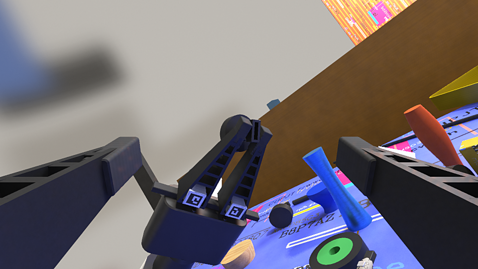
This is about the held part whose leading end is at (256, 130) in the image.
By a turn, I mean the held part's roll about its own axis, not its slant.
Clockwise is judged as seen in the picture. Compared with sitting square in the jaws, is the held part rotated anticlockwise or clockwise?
anticlockwise
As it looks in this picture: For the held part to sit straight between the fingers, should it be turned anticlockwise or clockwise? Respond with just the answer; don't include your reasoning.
clockwise
